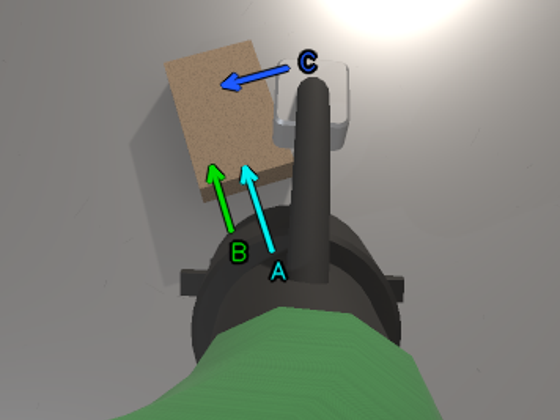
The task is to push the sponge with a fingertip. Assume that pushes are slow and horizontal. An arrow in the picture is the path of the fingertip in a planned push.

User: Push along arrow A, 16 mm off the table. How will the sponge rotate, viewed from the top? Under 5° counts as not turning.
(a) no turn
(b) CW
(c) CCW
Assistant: a
